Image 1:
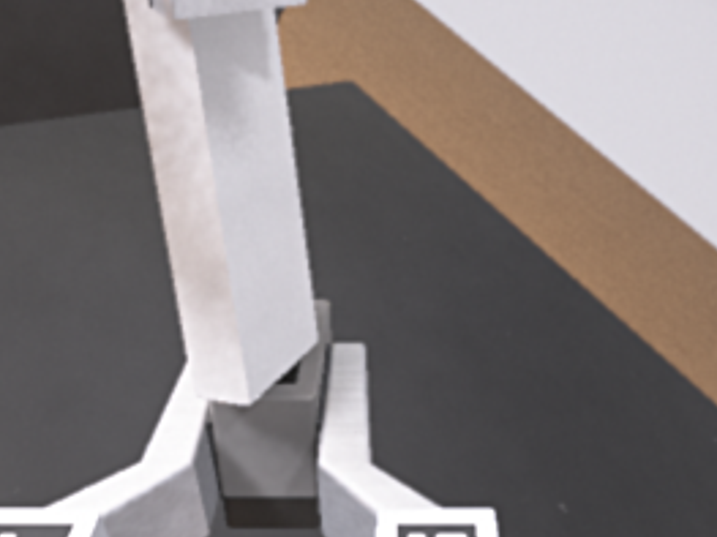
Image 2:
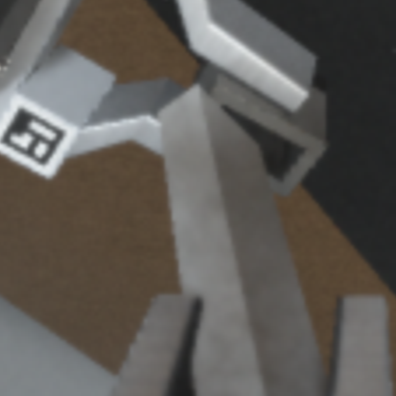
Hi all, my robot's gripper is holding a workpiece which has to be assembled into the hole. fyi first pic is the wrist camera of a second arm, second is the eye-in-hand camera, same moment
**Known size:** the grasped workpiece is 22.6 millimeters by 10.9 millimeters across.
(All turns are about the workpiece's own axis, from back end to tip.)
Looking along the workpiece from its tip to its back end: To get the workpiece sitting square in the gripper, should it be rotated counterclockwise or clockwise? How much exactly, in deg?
31 degrees counterclockwise
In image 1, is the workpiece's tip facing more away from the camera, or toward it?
away
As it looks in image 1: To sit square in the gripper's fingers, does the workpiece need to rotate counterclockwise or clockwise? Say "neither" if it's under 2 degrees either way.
clockwise
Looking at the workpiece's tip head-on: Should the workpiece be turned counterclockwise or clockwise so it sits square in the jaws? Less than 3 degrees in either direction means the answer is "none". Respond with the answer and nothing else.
counterclockwise
